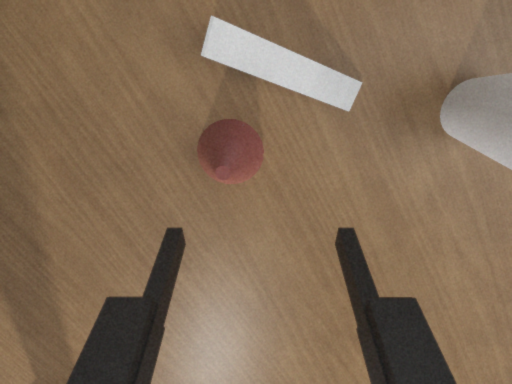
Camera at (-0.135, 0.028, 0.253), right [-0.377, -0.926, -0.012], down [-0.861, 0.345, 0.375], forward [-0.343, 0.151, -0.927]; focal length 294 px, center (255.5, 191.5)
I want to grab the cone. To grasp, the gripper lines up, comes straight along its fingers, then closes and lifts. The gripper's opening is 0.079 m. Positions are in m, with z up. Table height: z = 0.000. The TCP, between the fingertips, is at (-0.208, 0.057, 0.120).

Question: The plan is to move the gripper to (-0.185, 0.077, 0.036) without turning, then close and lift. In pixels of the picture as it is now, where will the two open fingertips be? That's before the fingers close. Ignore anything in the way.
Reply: (172, 163) and (275, 163)

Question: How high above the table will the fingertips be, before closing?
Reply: 0.036 m

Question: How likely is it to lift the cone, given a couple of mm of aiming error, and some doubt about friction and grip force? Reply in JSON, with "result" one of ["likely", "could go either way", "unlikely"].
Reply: {"result": "likely"}

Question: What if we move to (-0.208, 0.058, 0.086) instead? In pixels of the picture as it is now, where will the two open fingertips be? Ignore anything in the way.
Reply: (195, 208) and (321, 208)

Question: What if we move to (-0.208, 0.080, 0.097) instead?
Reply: (159, 228) and (289, 228)

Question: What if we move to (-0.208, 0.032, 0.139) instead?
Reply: (222, 240) and (399, 240)

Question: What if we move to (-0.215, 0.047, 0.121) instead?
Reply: (207, 240) and (359, 240)

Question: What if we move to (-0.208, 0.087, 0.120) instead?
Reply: (134, 253) and (282, 253)

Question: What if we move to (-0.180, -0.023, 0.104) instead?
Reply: (308, 122) and (468, 121)

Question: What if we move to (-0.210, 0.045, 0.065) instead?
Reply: (220, 192) and (334, 191)

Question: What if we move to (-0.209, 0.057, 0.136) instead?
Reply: (177, 253) and (344, 253)
